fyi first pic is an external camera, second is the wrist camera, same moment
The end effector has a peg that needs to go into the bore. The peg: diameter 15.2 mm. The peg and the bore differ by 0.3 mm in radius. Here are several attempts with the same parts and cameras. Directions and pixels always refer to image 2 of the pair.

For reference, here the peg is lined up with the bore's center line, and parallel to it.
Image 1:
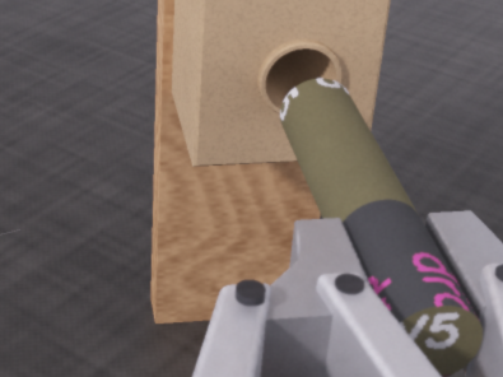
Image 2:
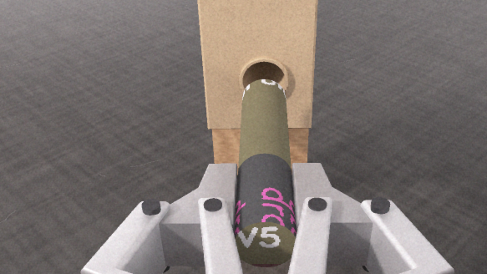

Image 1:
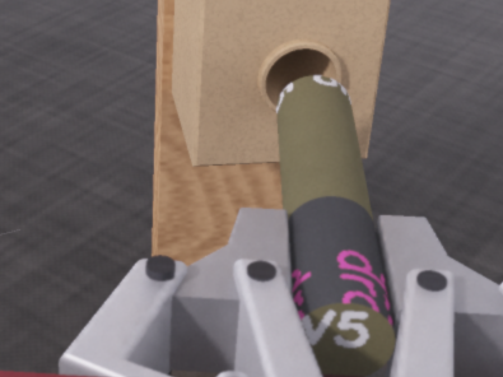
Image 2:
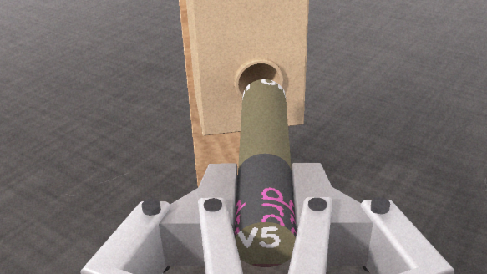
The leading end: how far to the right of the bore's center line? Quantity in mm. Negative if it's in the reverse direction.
-0.5
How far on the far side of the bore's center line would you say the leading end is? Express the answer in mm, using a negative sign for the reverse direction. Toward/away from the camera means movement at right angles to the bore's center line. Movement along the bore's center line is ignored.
-1.6

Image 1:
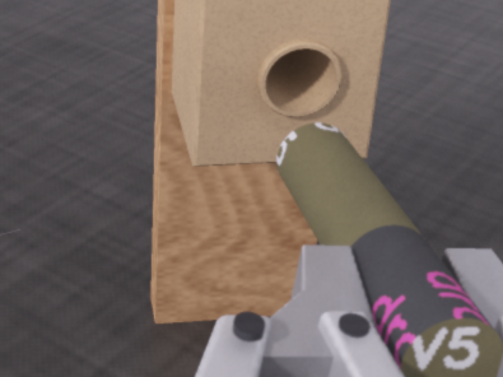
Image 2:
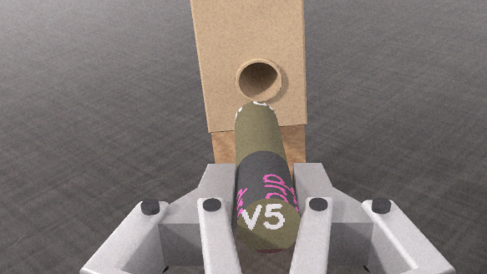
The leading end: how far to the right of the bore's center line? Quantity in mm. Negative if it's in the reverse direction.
-2.5
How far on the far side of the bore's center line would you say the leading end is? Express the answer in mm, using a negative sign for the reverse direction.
5.1
